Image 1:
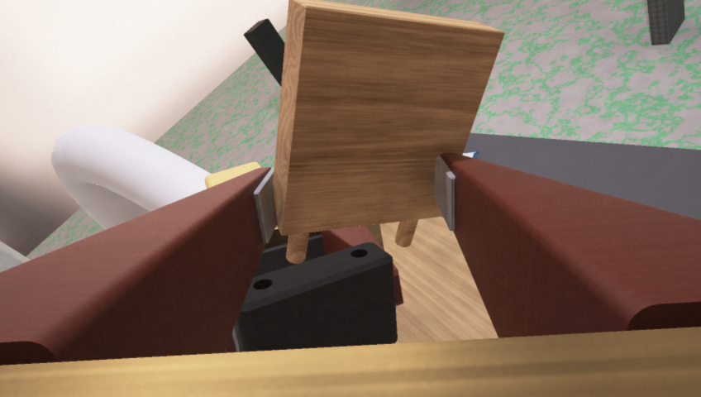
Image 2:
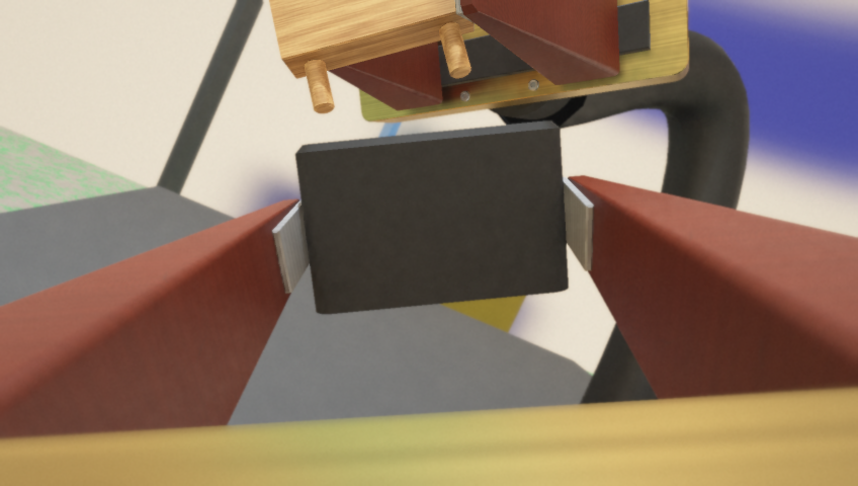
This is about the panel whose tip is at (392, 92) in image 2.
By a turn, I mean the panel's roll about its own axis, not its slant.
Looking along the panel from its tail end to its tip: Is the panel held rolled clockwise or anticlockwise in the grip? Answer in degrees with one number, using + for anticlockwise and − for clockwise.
24
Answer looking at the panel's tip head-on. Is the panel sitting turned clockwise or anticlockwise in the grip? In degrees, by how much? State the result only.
Clockwise, 24 degrees
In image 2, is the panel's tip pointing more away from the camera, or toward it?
Toward
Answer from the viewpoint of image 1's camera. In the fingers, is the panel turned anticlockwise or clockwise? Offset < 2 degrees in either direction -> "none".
Anticlockwise
